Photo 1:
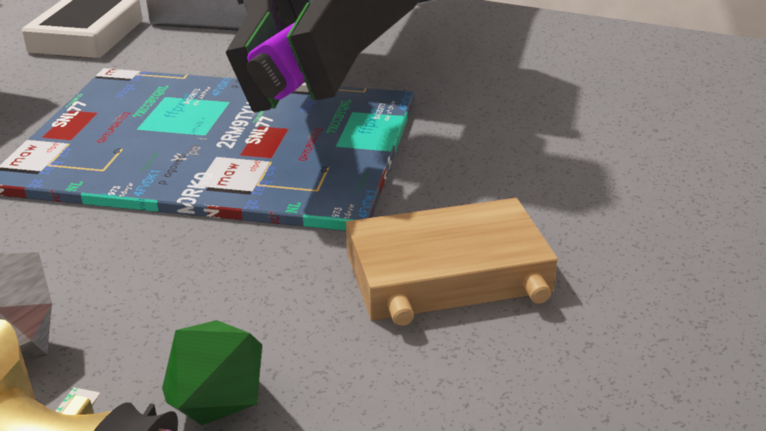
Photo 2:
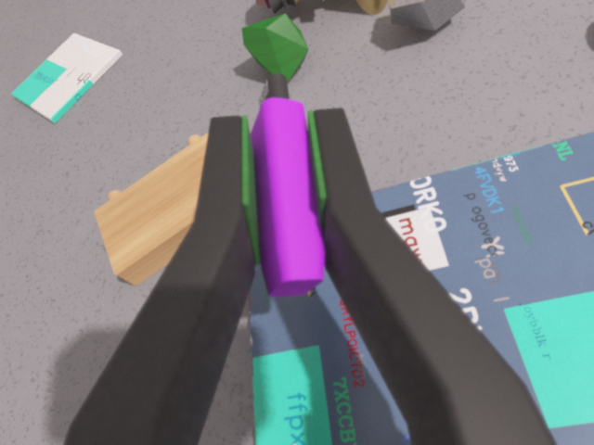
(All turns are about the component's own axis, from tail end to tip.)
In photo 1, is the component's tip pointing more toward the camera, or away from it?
toward
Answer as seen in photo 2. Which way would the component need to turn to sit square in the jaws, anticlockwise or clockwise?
anticlockwise
